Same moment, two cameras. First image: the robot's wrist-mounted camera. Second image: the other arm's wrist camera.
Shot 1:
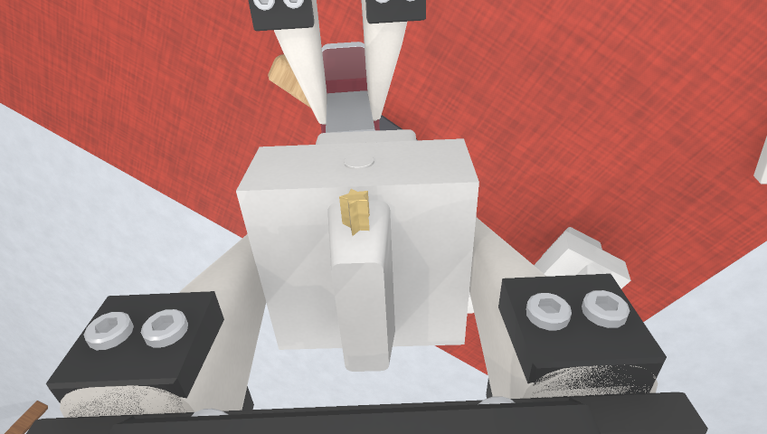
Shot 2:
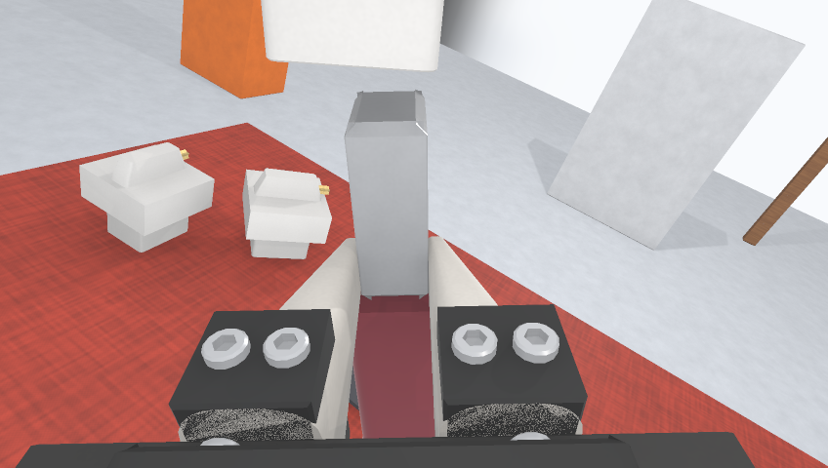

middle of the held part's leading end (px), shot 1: (369, 184)
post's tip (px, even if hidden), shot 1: (353, 165)
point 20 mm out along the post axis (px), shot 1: (356, 200)
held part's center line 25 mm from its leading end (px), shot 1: (367, 237)
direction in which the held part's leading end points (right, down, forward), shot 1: [0.00, -0.57, 0.82]
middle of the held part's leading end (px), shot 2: (360, 44)
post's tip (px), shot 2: (387, 105)
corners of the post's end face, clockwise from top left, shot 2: (357, 90), (421, 88), (423, 123), (347, 125)
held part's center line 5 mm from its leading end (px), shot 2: (361, 14)
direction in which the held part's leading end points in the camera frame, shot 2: [-0.07, 0.84, 0.54]
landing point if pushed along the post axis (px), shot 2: (365, 104)
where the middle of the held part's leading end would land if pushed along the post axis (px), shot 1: (367, 166)
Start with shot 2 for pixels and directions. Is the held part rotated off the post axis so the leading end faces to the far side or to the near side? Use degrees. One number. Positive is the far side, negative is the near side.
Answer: 0
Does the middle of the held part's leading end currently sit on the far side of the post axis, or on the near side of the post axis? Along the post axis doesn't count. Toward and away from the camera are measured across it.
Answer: far side
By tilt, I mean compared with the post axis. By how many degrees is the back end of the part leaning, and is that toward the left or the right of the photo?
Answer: 5°, toward the right.
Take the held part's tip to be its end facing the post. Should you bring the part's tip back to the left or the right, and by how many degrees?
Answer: The right, 5°
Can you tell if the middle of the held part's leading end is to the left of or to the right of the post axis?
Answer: left
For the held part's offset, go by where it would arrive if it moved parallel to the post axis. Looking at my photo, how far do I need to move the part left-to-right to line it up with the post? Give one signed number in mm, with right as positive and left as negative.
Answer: +4 mm
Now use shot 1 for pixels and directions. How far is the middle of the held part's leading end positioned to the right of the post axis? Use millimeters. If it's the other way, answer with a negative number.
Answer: 4
